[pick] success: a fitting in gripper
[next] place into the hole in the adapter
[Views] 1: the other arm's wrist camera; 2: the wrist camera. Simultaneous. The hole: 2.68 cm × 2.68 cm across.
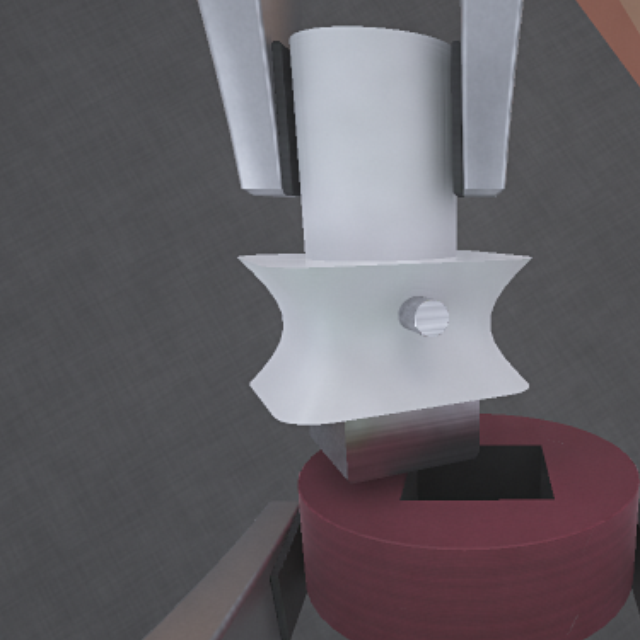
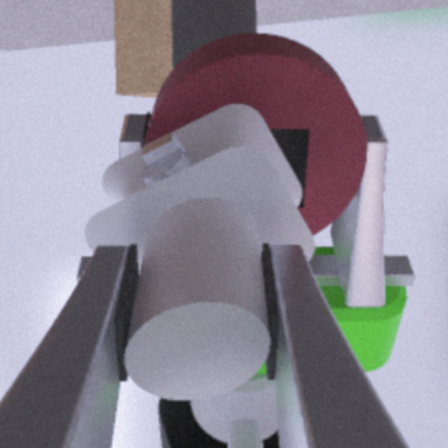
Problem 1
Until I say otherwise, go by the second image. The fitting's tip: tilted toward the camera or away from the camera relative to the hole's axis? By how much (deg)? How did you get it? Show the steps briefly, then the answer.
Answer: Tip at (203, 164)
50 mm back along its center line: (199, 276)
If it were straight, that would be at (199, 276)
The difference has a component of 0.0 px toward the camera
At about 3.75 px/mm, that's 0.0 / 3.75 = 0.0 mm
Its rear end leans asin(0.0 / 50) = 0° that way
So: 0 degrees

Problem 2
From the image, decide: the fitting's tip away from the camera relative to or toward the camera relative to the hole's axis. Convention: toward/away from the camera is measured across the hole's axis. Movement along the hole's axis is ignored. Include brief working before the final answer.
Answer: The second image: tip at (203, 164), hole at (261, 169)
The first image: tip at (391, 449), hole at (478, 469)
Let g be the gap along the axis, d the offset away from the second image's camera, and s the offset to the right in the second image
s ≈ -16.8 mm
In the second image it looks -3.7 mm out along the axis: 0.49 g + 0.87 d + 0.08 s = -3.7
In the first image it looks 4.0 mm out along the axis: 0.92 g - 0.39 d + 0.02 s = 4.0
Solving: g = 2.9 mm, d = -4.3 mm
So: Toward

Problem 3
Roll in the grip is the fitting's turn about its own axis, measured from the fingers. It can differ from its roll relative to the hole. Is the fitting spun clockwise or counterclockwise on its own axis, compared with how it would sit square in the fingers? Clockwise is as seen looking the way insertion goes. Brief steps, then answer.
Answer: Across its tip, its midline runs from (167, 182) to (240, 146)
Square in the fingers, that would run from (161, 164) to (245, 165)
So it's rolled about 29° counterclockwise
So: Counterclockwise

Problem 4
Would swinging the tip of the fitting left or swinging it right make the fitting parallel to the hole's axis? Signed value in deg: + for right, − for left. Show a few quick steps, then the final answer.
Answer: Tip at (203, 164)
50 mm back along its center line: (199, 276)
If it were straight, that would be at (199, 276)
The difference has a component of 0.0 px left
At about 4.68 px/mm, that's 0.0 / 4.68 = 0.0 mm
Its rear end leans asin(0.0 / 50) = 0° that way
So: 0

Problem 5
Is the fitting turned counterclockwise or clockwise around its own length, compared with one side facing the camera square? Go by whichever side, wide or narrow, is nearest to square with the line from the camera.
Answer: Counterclockwise

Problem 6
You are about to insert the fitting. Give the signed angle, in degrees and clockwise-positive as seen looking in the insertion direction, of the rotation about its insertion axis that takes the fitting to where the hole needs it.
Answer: +29°
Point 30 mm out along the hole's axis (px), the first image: (477, 315)
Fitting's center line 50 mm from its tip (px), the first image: (380, 183)
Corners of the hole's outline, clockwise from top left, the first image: (416, 445), (541, 445), (555, 499), (399, 500)
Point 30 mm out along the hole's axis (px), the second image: (269, 227)
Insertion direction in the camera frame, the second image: [-0.03, -0.43, 0.90]
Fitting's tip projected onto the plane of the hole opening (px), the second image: (204, 160)
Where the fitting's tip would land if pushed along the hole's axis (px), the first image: (392, 463)

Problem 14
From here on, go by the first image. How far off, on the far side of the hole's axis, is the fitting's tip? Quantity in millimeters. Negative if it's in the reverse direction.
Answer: 4.7

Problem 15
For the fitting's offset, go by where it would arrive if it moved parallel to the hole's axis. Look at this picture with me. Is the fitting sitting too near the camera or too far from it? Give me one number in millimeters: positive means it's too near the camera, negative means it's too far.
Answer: -4.7 mm
